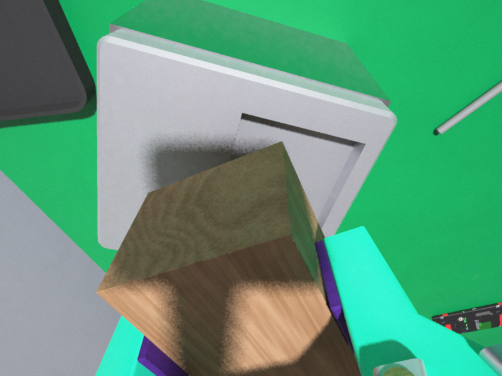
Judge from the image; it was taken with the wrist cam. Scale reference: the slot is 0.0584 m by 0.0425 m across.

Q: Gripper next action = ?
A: Tilt the grasped piece's rear end 2.7° right, pivoting on its leading end. Twist it 39.7° clockwise, as seen from its rear end. Shift the grasped piece 8.9 mm right and 2.9 mm away from the camera. Then slide it straight in.
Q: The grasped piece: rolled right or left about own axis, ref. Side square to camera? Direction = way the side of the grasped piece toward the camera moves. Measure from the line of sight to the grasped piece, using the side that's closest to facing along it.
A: Left
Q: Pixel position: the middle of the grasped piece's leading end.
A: (254, 240)
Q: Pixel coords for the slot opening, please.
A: (278, 199)
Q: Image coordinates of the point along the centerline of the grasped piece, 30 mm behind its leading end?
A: (250, 332)
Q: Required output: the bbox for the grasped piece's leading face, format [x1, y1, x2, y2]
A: [148, 140, 343, 306]
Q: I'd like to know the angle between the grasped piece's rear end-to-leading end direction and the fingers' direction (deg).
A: 2.7°
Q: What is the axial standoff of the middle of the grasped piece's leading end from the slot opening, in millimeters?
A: 24.0 mm
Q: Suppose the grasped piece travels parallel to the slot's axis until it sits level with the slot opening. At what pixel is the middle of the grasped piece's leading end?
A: (253, 194)
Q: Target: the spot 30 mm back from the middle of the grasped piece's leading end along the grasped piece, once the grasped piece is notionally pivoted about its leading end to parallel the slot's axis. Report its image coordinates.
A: (256, 331)
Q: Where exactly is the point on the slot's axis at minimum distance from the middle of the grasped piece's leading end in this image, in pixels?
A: (284, 244)
